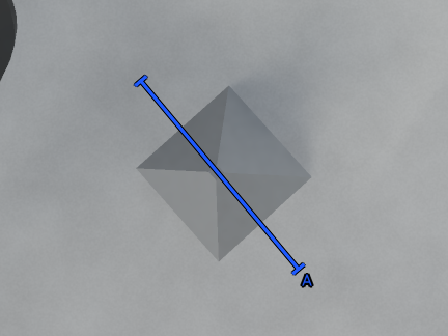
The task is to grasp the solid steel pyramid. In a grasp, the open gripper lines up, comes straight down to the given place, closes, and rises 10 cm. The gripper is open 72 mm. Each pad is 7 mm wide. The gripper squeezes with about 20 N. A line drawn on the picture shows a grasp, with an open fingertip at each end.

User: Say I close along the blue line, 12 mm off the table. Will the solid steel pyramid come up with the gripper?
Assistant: No.
